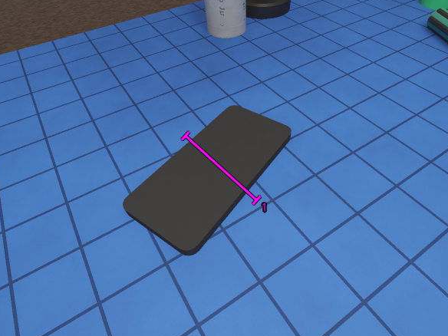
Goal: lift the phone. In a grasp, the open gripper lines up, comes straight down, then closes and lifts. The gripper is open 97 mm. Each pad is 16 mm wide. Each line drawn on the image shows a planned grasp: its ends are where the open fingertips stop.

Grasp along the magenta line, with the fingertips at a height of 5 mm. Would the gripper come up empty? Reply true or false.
true
